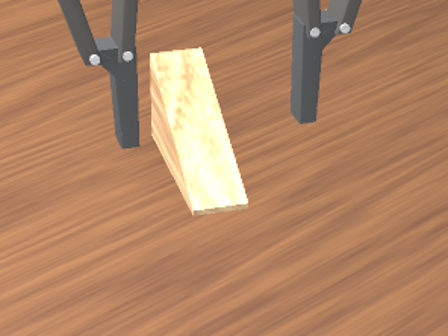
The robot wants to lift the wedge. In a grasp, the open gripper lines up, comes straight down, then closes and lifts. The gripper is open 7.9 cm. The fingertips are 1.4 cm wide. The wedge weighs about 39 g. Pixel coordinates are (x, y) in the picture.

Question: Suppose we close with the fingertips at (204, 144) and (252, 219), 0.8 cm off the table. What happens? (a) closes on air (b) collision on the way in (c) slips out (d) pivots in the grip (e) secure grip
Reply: b
